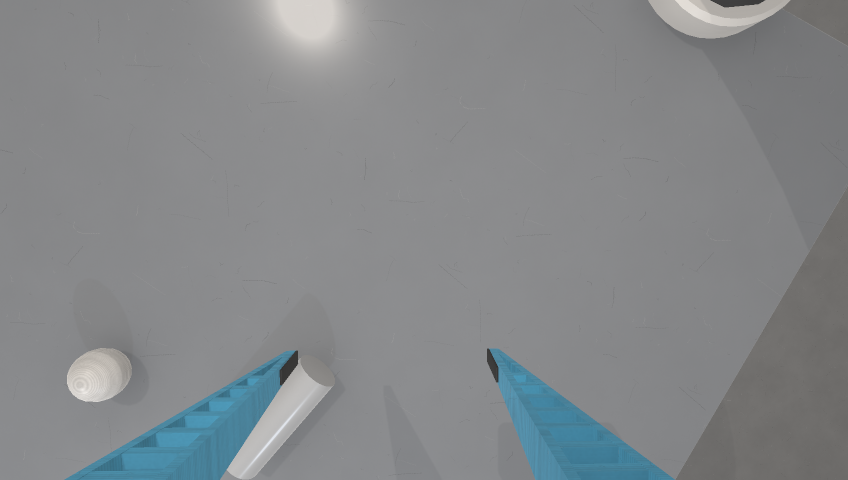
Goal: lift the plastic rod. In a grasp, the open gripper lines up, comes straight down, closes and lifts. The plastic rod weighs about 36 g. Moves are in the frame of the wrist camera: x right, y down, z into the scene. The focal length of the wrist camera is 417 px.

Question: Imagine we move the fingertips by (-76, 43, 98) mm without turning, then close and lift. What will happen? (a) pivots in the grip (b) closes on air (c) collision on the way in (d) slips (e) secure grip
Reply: e

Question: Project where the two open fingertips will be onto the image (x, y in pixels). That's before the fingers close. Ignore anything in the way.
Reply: (223, 383) and (341, 381)

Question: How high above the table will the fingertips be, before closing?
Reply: 7 mm
